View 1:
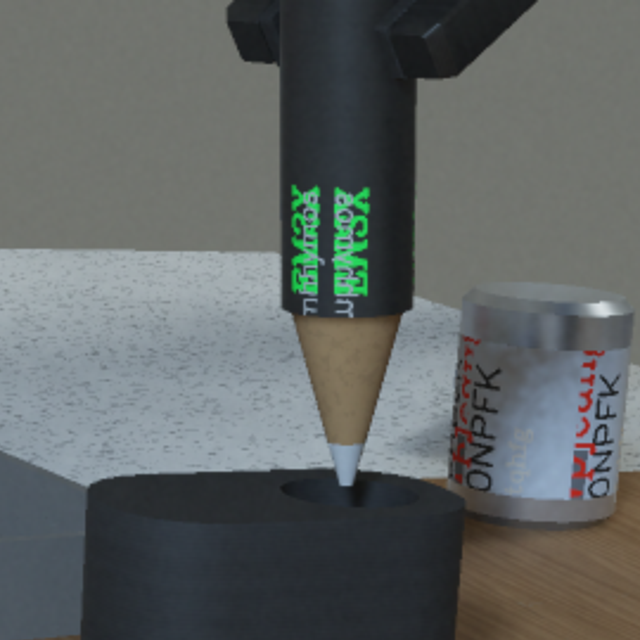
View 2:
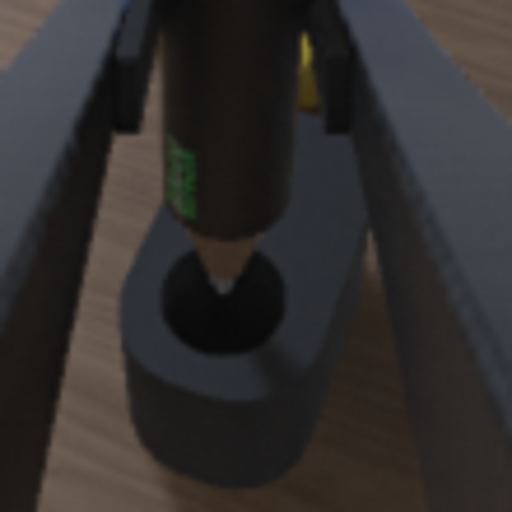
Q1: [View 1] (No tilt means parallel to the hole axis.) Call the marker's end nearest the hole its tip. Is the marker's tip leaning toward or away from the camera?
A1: It's leaning away from the camera.

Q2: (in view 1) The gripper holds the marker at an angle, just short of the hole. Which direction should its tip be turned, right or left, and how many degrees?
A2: Left, 4 degrees

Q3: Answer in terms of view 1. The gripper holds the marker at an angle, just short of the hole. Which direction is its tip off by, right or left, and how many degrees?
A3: Right, 4 degrees
